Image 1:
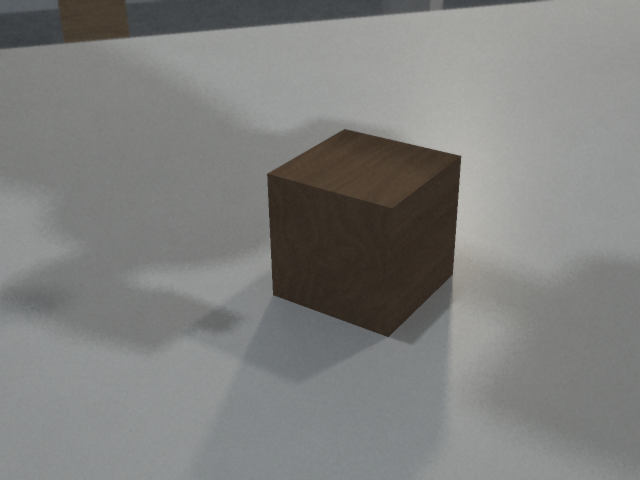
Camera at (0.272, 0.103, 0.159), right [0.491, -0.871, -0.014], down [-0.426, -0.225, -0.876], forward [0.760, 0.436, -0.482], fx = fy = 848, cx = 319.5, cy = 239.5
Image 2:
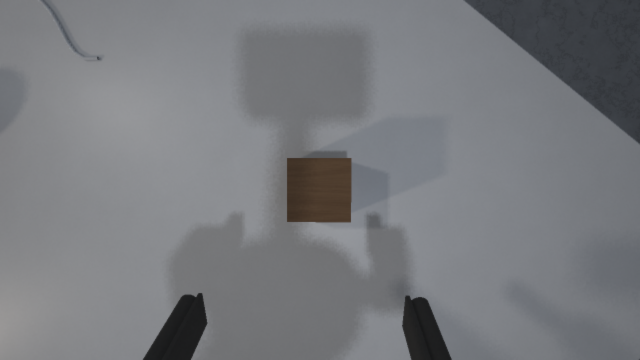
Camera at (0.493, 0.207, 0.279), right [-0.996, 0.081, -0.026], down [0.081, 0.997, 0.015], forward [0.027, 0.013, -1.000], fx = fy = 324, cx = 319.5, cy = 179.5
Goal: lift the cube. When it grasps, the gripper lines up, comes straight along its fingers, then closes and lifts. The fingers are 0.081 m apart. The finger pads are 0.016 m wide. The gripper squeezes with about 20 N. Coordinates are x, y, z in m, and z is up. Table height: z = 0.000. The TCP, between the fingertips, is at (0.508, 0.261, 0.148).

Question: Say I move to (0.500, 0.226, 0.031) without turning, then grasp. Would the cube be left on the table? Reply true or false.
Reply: false

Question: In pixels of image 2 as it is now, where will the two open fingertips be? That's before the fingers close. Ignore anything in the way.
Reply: (268, 200) and (373, 201)

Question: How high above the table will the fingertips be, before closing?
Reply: 0.031 m

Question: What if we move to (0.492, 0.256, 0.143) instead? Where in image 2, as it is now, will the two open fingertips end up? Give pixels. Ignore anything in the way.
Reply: (245, 291) and (438, 293)

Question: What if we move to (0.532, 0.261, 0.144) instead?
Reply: (152, 308) and (343, 310)

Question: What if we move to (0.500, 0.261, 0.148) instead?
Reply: (224, 306) and (423, 309)

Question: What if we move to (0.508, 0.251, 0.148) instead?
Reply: (203, 284) and (401, 286)

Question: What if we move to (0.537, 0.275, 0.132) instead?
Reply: (157, 329) and (332, 331)

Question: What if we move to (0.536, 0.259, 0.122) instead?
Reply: (167, 287) and (331, 289)

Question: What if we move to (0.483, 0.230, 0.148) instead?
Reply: (259, 229) and (459, 230)
